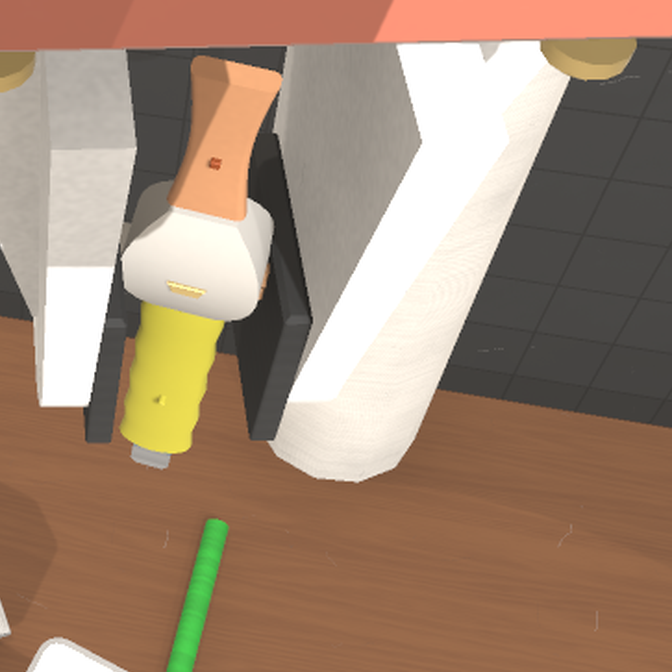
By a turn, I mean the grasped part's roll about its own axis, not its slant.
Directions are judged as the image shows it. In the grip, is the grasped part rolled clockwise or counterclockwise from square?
Clockwise
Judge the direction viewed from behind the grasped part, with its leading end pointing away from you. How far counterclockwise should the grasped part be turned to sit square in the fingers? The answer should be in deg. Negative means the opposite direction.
18.4
